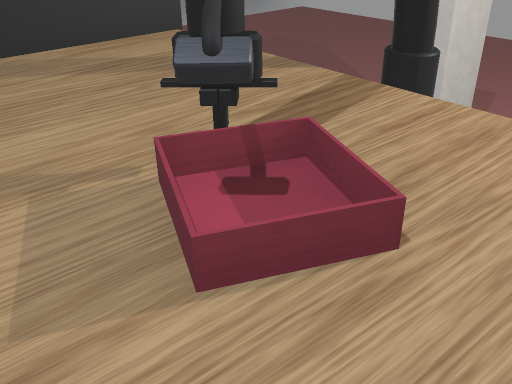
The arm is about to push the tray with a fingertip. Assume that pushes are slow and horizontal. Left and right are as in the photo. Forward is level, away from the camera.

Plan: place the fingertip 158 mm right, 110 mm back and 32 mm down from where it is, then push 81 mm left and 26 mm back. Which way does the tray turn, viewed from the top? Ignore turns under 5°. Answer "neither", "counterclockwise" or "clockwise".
clockwise
